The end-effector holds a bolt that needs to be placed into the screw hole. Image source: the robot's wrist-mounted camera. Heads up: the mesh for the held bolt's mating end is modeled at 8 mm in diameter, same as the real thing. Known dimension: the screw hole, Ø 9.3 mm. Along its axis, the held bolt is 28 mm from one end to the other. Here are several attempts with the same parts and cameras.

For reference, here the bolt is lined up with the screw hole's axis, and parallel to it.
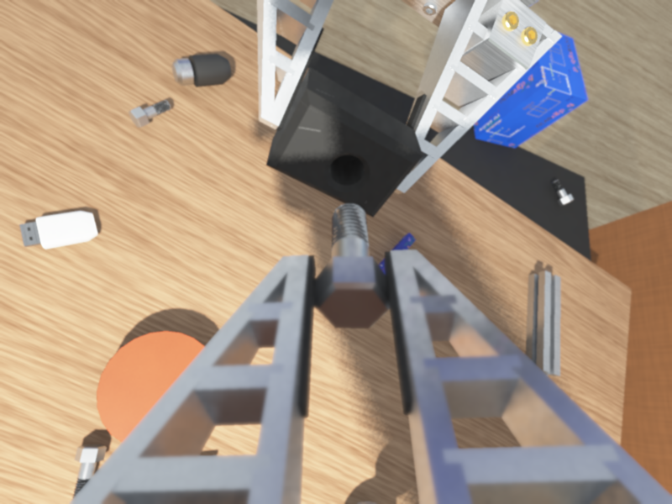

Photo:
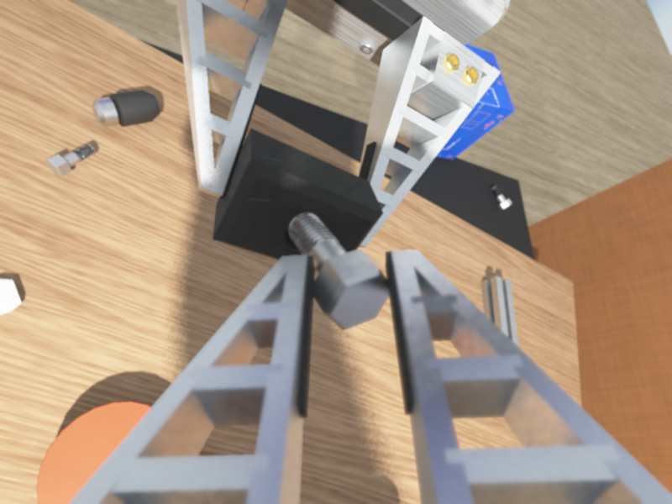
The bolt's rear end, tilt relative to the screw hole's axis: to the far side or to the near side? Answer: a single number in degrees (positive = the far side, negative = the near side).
-2
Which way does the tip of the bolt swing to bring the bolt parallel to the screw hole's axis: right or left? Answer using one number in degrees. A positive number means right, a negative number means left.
17
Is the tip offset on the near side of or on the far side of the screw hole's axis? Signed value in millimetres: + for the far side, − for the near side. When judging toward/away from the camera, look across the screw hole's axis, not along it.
-5.5
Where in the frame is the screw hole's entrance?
[304, 239]

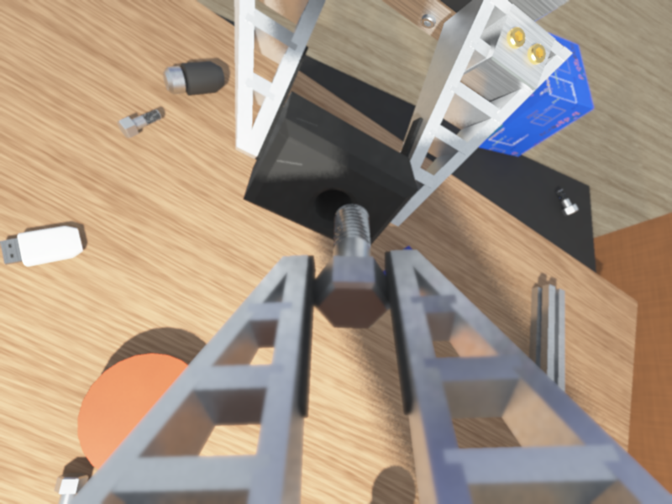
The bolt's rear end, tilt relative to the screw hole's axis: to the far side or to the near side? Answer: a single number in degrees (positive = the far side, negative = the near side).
-1
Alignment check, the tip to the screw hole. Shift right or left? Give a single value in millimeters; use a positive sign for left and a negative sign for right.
4.3
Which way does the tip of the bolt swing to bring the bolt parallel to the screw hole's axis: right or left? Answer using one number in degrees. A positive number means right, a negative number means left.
-1
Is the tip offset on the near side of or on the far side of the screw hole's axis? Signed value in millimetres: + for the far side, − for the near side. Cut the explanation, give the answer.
-0.3
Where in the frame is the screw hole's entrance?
[333, 209]

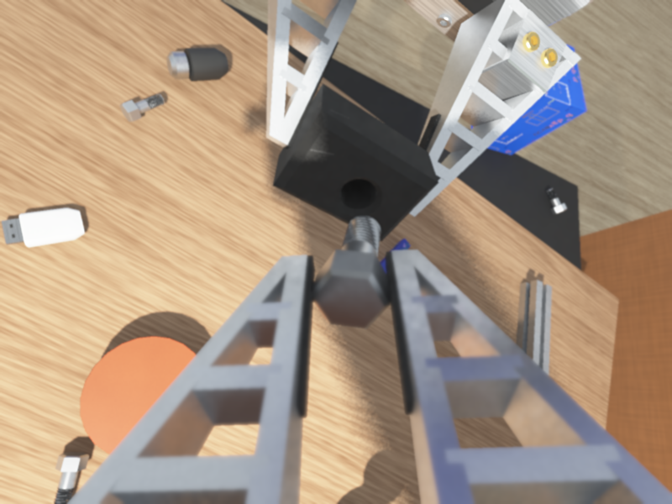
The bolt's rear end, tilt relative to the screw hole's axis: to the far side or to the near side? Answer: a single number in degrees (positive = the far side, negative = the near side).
-13
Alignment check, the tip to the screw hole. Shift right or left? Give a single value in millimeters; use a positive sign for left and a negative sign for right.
0.7
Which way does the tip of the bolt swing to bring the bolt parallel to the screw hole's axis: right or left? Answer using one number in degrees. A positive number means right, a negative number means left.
-8
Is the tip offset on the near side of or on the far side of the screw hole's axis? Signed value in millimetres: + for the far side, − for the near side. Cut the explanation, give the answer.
1.4
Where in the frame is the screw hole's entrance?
[358, 197]
